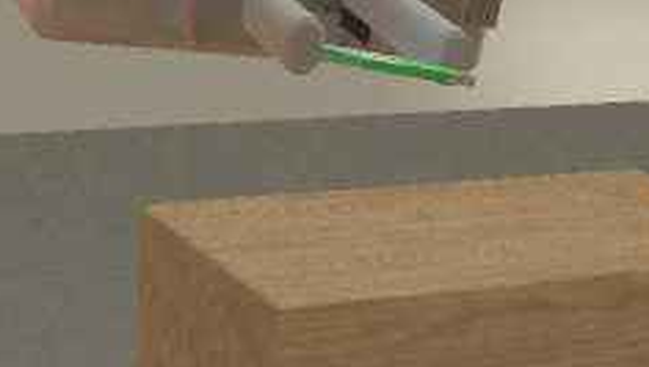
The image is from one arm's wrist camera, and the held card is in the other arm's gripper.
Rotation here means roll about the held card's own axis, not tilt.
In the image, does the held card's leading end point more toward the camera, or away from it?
Toward

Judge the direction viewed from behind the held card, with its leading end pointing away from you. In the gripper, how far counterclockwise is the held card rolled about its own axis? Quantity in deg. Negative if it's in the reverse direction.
4.5
